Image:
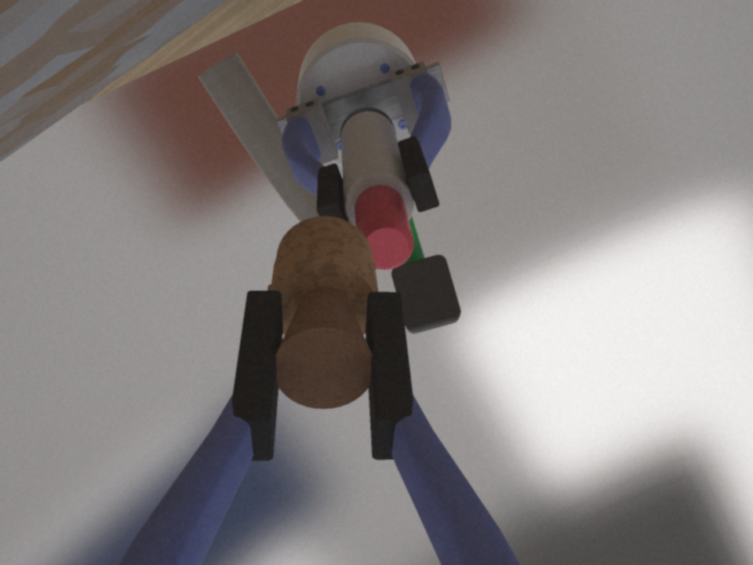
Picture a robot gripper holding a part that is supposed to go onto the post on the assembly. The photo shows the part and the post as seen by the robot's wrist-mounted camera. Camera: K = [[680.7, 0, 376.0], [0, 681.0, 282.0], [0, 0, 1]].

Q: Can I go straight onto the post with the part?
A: No. Shift the part 18.8 mm right and 9.1 mm away from the camera. Then guide it straight on.
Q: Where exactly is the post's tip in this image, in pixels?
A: x=386, y=247
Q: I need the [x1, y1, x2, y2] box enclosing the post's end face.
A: [363, 227, 408, 267]
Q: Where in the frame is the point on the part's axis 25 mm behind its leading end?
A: x=324, y=305
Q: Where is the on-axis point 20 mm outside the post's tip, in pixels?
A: x=391, y=278
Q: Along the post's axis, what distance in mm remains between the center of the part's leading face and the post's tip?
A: 21.4 mm
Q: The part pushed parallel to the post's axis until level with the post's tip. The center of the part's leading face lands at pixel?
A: x=325, y=227
